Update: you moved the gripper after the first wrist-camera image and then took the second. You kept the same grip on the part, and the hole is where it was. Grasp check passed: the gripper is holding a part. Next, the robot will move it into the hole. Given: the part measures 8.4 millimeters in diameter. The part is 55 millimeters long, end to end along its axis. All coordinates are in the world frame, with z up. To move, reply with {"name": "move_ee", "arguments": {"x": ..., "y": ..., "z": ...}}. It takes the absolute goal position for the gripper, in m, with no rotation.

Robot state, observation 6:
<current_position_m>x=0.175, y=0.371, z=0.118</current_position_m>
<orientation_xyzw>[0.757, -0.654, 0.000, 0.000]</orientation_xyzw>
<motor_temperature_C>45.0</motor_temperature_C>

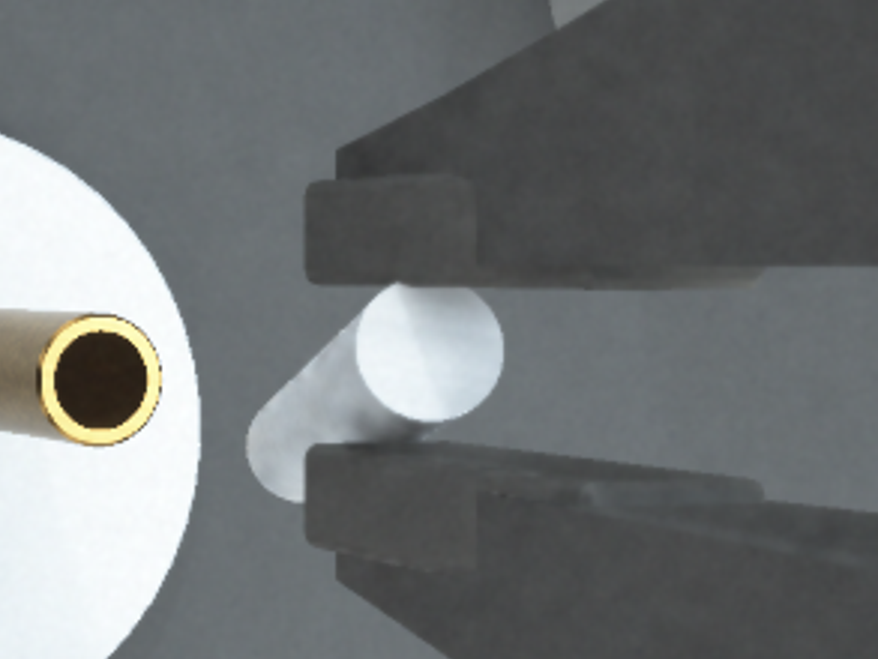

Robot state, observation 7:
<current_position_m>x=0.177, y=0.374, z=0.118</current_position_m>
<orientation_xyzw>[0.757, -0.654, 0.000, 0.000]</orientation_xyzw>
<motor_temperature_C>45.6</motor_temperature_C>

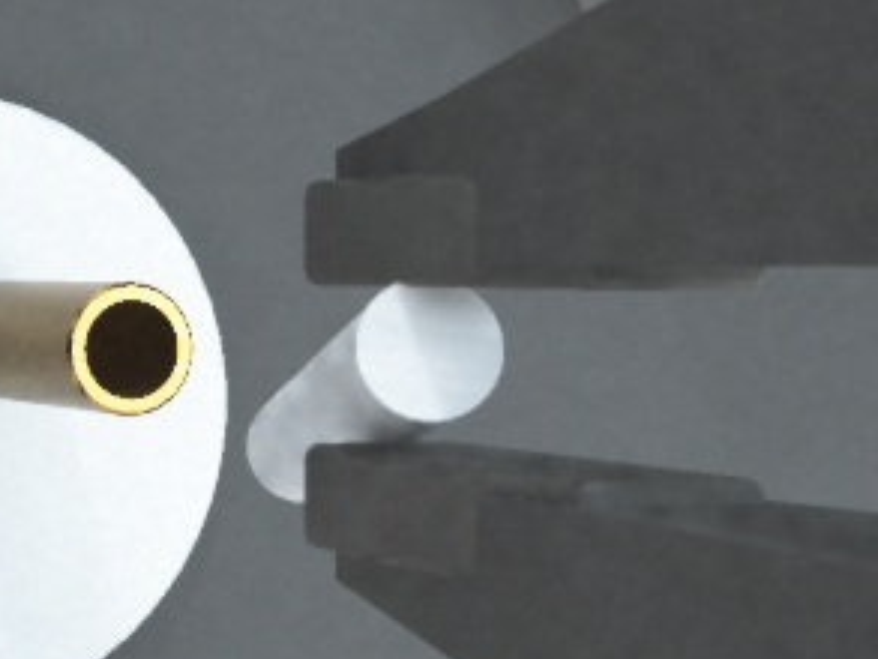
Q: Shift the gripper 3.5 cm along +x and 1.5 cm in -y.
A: {"name": "move_ee", "arguments": {"x": 0.212, "y": 0.359, "z": 0.118}}
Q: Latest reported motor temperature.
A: 45.6 C
